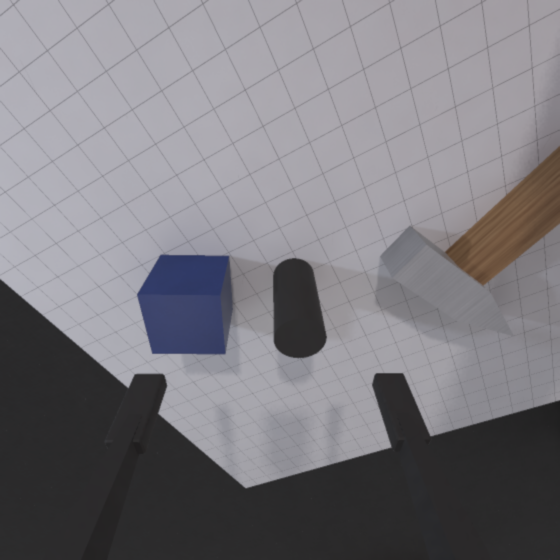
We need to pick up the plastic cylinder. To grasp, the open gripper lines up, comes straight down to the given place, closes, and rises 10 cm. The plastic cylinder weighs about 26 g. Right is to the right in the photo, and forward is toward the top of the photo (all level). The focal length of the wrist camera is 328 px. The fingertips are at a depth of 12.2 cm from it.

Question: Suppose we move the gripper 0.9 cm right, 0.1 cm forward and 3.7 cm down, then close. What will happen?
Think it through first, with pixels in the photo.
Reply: Open fingertips: (207, 314) and (372, 314)
Their height above the table: 5.3 cm
Way in: clear.
The fingers overlap it by 0.4 cm from their tips.
They only catch its edge, so the first finger pushes it aside.
Answer: A finger catches its edge, and pushes it aside.

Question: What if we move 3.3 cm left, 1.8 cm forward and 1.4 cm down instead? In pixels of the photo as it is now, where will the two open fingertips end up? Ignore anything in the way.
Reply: (77, 319) and (283, 319)
